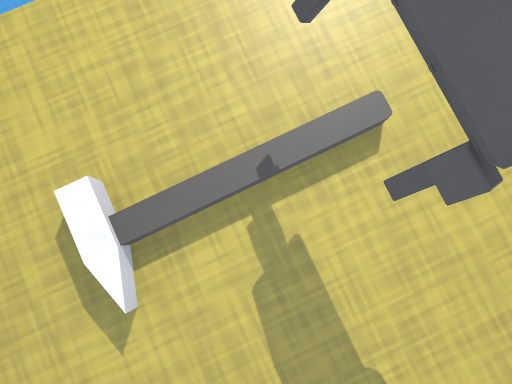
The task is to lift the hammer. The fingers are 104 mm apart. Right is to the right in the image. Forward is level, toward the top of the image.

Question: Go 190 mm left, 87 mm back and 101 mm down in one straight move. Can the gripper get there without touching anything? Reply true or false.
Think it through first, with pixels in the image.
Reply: Path of the gripper's tip: [345, 98] to [87, 246]
Height above the table: 83 mm to -18 mm
After 184 mm, a finger hits the table at [103, 149].
Answer: false
